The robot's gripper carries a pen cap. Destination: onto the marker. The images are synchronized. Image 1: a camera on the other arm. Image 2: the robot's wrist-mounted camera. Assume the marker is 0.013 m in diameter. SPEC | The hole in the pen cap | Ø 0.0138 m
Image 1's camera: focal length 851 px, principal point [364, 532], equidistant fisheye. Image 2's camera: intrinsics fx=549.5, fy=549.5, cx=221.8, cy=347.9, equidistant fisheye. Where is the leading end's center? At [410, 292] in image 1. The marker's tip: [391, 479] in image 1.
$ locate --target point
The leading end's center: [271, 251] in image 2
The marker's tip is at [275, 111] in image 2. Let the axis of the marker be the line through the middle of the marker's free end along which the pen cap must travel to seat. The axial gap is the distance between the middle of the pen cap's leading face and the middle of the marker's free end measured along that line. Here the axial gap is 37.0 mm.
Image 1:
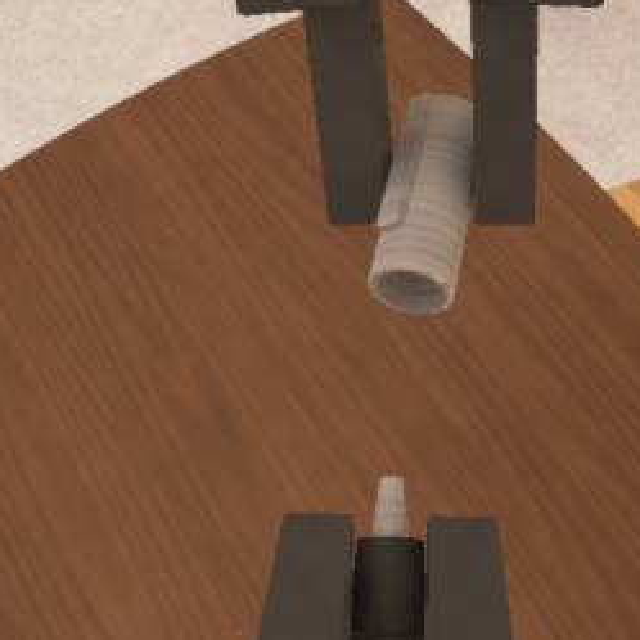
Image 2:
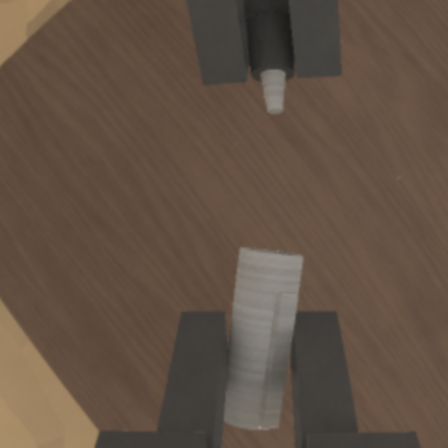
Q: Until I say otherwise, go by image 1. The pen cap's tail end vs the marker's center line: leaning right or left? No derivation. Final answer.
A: Right
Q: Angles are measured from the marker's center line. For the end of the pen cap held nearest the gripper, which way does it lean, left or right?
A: right
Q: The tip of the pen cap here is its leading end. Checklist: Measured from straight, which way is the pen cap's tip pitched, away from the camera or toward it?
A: The tip is pitched 8° toward the camera.
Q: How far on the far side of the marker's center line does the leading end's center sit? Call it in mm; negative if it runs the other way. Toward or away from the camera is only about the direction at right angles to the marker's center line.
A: 4
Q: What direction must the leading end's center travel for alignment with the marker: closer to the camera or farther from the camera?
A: Closer
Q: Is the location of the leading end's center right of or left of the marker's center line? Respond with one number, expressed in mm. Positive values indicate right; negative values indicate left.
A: 3
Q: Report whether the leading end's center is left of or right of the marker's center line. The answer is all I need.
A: Right
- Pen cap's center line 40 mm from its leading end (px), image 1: [444, 140]
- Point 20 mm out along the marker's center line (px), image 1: [393, 370]
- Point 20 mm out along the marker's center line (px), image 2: [278, 183]
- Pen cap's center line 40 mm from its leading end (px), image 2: [252, 398]
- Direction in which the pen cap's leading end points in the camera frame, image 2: [0.12, -0.96, -0.24]
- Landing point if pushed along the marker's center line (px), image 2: [265, 116]
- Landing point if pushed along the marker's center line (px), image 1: [406, 483]
